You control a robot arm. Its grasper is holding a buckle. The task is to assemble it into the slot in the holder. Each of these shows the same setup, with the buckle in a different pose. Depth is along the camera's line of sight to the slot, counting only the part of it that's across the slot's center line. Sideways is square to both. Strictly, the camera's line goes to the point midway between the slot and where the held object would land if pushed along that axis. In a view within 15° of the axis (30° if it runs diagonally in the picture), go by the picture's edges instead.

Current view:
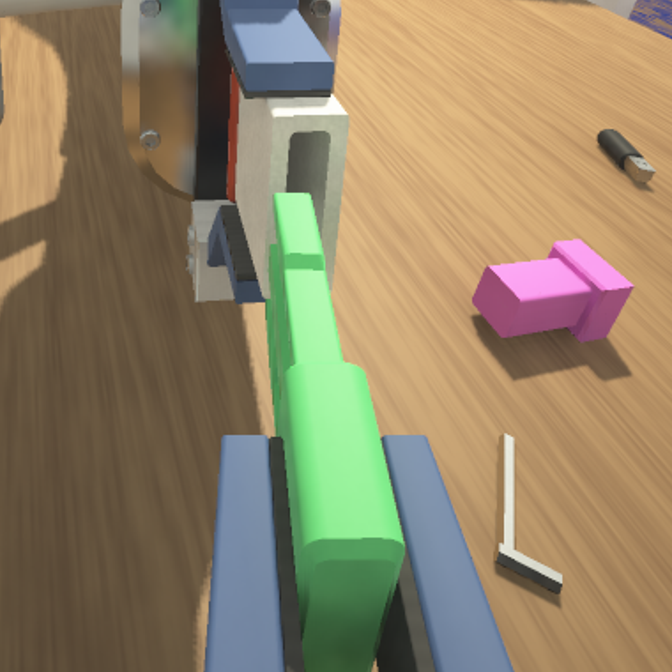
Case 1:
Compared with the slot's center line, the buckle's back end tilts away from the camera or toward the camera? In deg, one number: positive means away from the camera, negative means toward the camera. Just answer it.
5
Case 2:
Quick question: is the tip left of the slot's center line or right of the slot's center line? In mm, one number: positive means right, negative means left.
-5.1
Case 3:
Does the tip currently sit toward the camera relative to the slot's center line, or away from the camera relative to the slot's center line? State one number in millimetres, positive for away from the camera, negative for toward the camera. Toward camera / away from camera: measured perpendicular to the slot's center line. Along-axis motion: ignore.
2.6
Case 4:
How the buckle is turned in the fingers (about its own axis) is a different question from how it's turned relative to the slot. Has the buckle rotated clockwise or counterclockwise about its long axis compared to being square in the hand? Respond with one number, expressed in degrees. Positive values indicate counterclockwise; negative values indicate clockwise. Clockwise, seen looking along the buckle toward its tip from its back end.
0

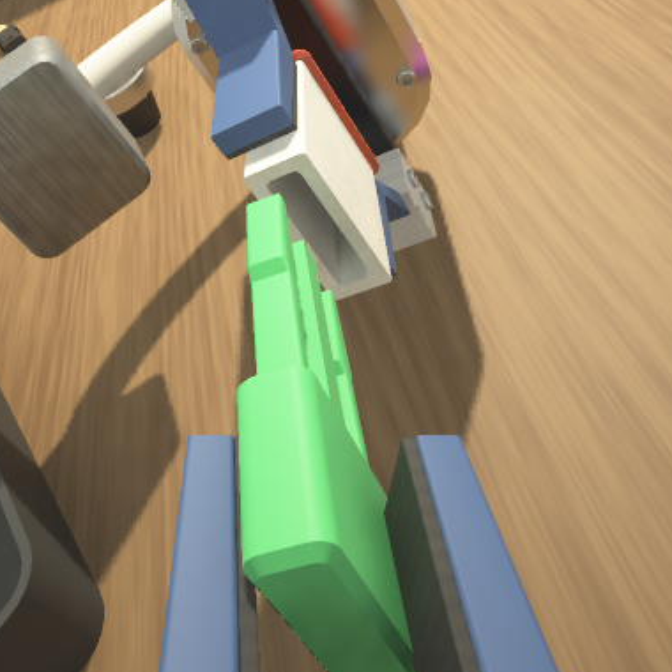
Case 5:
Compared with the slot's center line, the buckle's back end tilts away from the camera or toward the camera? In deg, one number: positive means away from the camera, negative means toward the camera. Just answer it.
-1
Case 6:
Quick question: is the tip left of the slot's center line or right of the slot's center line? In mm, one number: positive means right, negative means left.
-4.5
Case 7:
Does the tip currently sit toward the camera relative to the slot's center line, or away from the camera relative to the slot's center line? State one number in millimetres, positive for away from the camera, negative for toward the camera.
-7.1
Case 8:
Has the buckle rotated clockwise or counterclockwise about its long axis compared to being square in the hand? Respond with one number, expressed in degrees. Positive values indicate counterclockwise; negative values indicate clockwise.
26

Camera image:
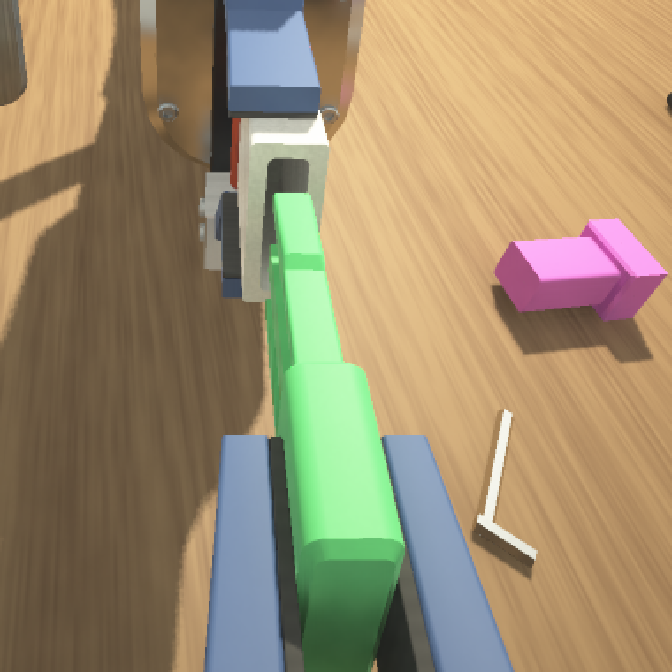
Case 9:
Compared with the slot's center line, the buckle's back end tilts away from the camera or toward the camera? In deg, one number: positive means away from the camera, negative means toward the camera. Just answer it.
0
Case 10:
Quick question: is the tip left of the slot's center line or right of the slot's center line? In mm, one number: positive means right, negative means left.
0.0
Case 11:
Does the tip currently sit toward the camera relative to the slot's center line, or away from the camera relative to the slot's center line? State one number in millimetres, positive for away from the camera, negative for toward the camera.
0.0
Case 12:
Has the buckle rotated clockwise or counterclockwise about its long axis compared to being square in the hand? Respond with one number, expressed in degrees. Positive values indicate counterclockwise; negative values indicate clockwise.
0

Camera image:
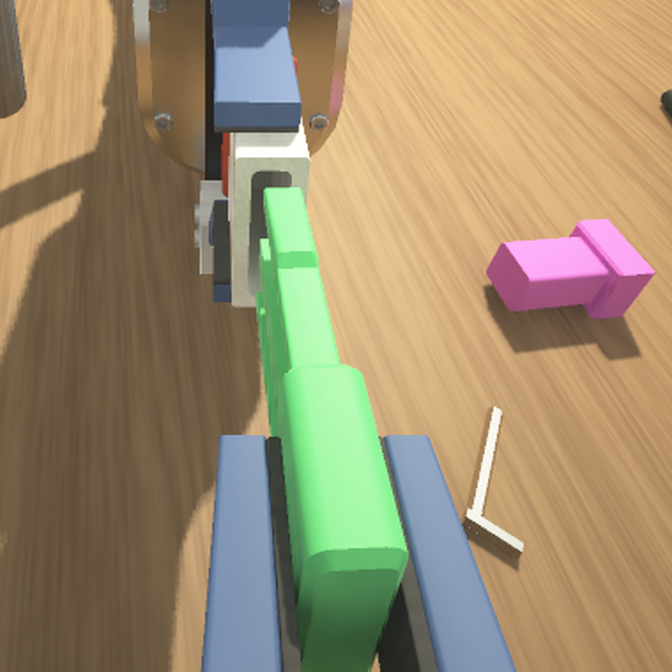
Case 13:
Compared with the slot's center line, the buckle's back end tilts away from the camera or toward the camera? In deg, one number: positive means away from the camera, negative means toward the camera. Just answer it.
2
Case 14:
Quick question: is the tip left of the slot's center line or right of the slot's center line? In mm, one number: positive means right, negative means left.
1.2
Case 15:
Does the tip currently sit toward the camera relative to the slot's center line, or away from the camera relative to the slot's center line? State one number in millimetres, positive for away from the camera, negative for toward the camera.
-6.1
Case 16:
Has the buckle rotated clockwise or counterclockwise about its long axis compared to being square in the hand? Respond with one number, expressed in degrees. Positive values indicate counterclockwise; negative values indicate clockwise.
0

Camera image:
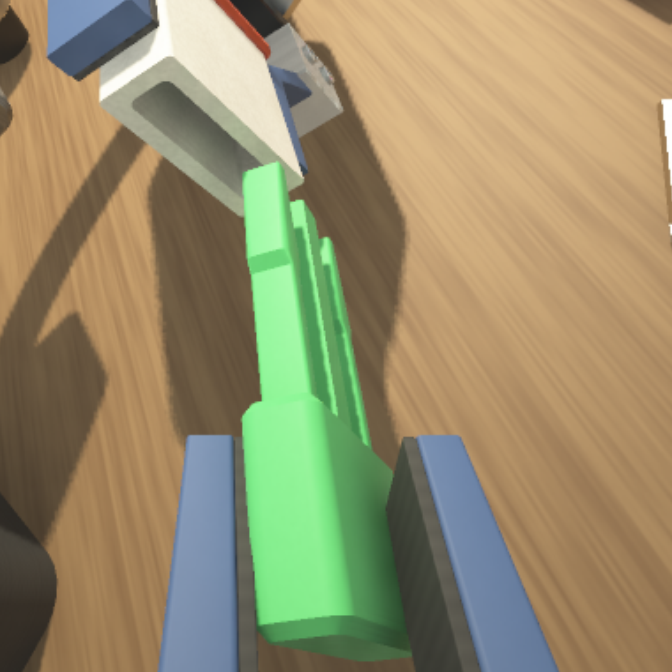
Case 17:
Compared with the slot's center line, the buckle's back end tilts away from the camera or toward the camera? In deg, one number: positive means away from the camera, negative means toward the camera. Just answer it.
4
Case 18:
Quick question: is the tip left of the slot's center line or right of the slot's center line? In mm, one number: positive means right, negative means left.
8.8
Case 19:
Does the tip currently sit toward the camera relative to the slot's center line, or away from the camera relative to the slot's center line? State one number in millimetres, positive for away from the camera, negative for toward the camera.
12.1
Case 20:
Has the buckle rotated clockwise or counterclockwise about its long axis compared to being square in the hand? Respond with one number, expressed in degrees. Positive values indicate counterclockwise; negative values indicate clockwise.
26

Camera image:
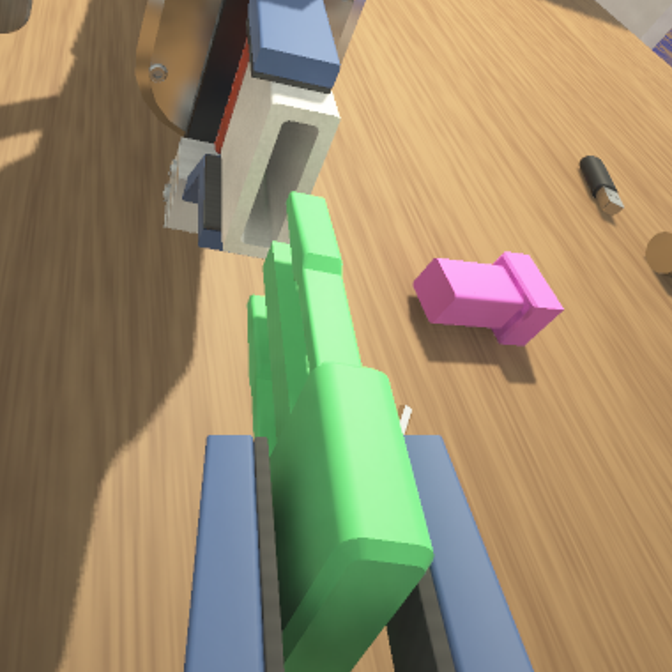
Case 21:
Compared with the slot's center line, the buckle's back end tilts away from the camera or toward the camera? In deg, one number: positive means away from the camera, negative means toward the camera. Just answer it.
0
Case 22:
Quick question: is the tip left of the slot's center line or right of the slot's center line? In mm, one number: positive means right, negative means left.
-0.4
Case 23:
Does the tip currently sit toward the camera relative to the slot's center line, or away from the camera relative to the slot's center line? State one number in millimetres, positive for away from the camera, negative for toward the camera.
0.1
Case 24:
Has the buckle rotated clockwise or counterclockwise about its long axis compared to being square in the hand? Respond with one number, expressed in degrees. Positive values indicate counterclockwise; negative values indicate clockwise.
-13

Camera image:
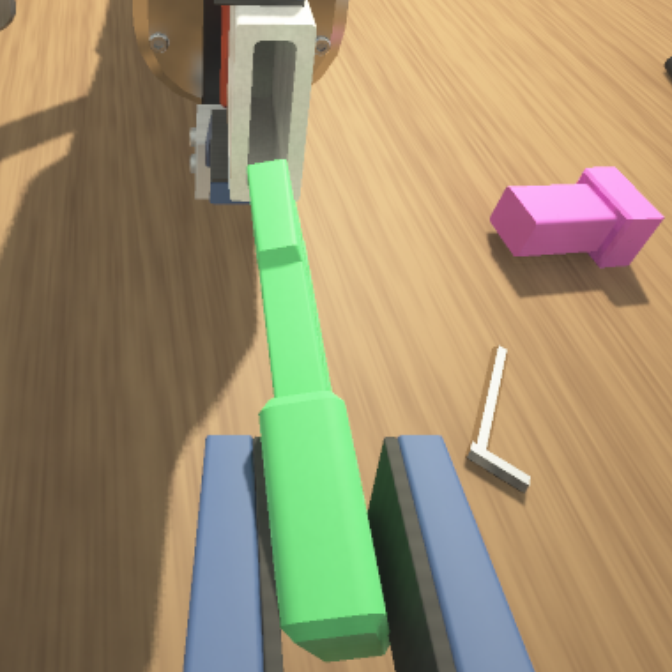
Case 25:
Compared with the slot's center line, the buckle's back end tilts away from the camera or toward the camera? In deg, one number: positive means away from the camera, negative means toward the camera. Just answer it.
17
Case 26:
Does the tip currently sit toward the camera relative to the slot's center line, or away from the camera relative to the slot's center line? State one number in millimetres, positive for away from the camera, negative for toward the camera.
6.9
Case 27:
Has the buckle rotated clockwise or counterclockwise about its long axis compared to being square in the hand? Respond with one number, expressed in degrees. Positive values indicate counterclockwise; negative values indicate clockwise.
13

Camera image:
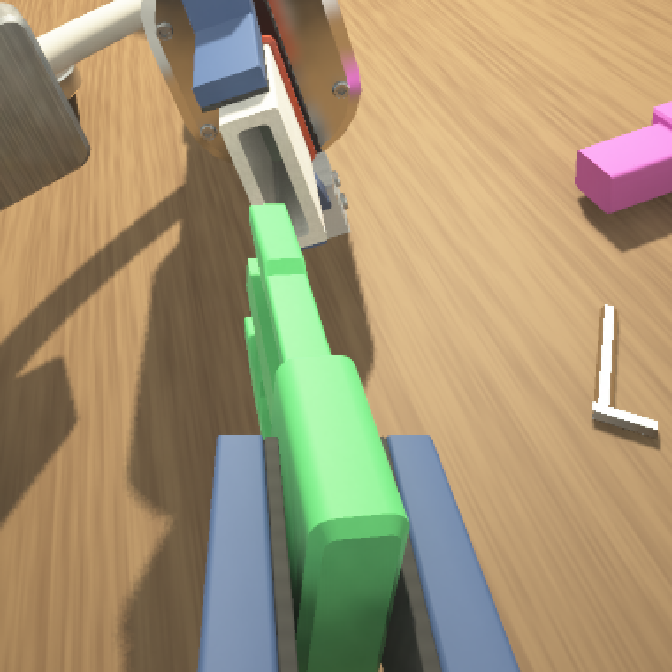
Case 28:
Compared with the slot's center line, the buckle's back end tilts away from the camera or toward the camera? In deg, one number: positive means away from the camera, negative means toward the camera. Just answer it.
0
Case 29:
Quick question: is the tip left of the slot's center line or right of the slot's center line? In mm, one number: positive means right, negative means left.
-3.2
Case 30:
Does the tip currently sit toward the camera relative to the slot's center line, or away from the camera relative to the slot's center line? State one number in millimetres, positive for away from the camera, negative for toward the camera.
-4.8
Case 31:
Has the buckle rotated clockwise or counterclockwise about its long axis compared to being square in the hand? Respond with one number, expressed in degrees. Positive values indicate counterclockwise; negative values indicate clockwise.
0
